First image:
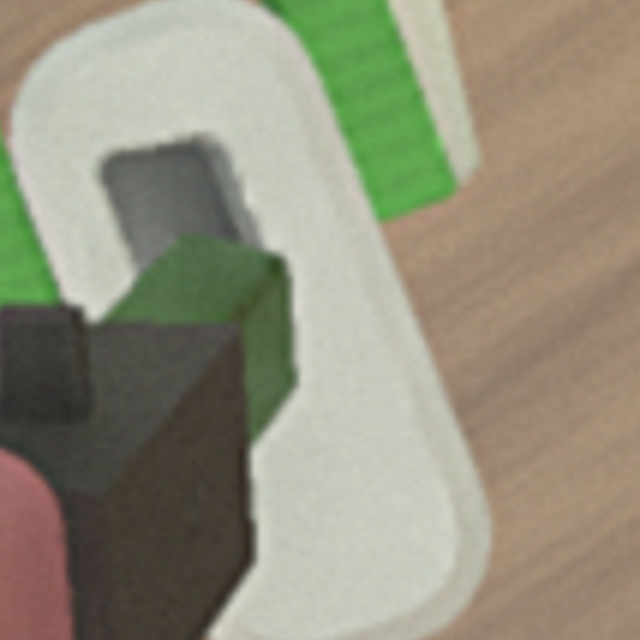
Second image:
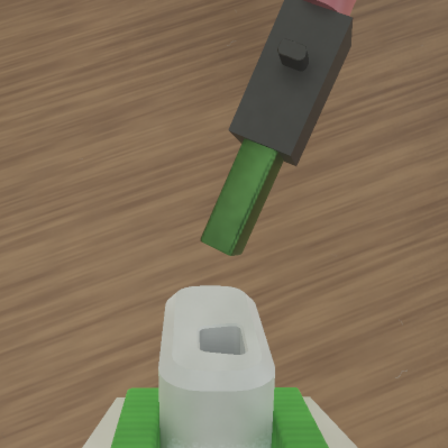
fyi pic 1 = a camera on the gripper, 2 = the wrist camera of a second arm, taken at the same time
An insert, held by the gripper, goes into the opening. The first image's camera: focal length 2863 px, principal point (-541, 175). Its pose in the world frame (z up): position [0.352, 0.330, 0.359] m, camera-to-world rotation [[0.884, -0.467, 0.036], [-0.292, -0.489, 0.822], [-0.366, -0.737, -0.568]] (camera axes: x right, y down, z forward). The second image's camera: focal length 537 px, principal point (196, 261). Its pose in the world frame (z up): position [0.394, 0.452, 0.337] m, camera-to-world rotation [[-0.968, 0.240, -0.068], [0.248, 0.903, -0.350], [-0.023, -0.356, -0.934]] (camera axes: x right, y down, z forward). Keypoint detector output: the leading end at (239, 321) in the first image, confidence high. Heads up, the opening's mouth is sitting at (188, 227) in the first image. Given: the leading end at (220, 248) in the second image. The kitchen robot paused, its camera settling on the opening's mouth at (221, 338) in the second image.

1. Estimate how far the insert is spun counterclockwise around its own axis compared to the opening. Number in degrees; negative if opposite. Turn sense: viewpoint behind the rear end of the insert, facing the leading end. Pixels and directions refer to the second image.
-19
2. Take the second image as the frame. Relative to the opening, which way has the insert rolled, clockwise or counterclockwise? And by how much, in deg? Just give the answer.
Clockwise, 19°
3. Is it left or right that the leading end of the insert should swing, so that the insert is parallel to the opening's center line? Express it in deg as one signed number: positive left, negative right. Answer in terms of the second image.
-23
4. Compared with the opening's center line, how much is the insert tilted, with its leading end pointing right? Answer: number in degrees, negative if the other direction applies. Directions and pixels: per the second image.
-23
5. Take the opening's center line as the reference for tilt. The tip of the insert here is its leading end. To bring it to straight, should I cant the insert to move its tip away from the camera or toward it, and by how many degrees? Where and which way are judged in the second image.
Tip away from the camera, 10°
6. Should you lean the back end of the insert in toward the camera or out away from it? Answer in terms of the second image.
toward
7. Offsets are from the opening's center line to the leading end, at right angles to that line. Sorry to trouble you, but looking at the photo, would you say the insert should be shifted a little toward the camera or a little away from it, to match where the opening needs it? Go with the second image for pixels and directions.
toward
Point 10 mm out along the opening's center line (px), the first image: (200, 233)
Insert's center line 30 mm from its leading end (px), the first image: (25, 578)
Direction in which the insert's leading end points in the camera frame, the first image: [0.49, -0.28, 0.83]
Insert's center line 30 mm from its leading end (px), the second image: (309, 47)
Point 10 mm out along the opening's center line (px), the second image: (222, 271)
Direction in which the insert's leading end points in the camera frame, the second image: [-0.40, 0.91, 0.14]
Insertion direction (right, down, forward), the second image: [0.00, 0.95, 0.30]
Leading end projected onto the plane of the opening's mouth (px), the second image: (219, 325)
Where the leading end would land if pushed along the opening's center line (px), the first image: (221, 306)
